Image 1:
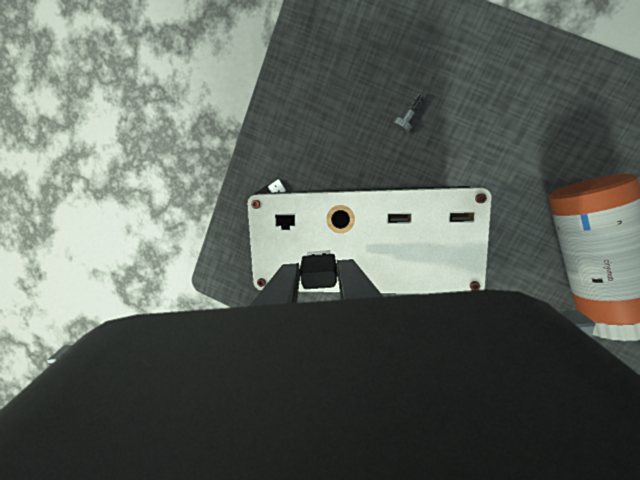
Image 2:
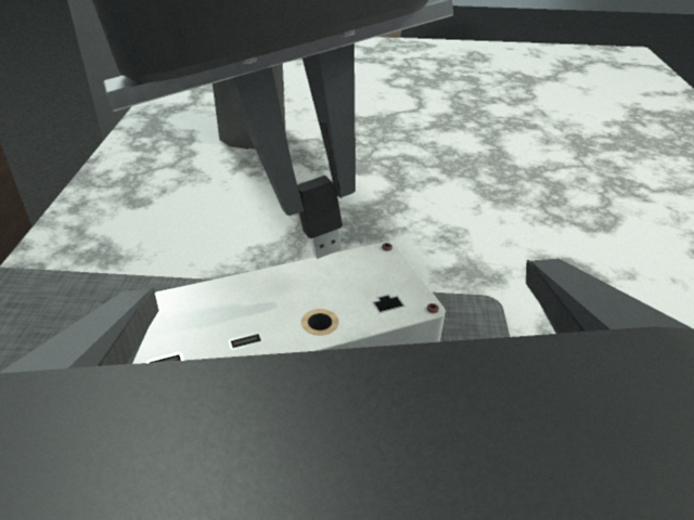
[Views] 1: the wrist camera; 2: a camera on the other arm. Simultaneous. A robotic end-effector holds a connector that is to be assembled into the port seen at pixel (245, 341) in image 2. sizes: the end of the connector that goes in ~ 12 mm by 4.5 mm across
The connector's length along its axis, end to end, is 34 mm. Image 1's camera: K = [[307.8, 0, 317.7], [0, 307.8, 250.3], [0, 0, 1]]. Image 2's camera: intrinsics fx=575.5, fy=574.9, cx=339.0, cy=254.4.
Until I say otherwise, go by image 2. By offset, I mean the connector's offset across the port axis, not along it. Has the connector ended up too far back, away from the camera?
Yes

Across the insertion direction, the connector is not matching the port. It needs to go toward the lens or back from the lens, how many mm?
Toward the lens, 26 mm.

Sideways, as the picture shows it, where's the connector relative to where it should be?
Too far right

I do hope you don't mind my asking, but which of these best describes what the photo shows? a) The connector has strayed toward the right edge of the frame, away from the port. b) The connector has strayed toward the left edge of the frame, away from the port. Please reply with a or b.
a

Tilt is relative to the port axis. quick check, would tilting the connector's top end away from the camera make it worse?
yes

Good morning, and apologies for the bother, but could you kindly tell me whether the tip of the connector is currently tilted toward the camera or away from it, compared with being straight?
Toward

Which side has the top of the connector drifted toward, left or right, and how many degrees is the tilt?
Left, 10°

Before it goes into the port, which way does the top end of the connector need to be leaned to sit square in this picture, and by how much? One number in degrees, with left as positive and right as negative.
-10°

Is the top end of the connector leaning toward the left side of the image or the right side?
Left side
